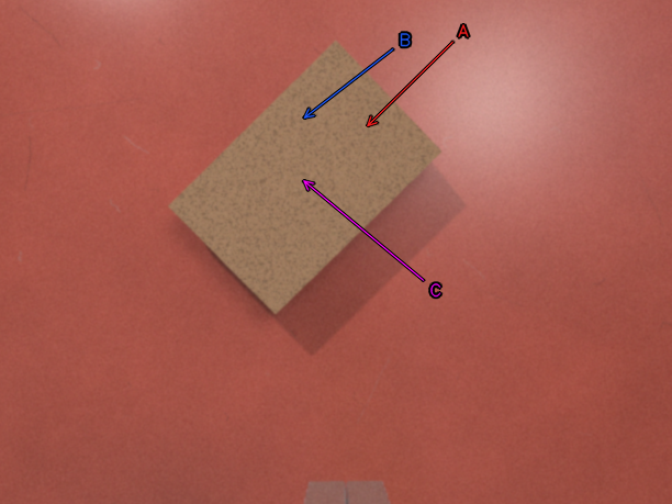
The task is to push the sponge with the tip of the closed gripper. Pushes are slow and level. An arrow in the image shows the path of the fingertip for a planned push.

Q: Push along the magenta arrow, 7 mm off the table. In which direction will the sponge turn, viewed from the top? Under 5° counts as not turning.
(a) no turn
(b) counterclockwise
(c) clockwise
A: a
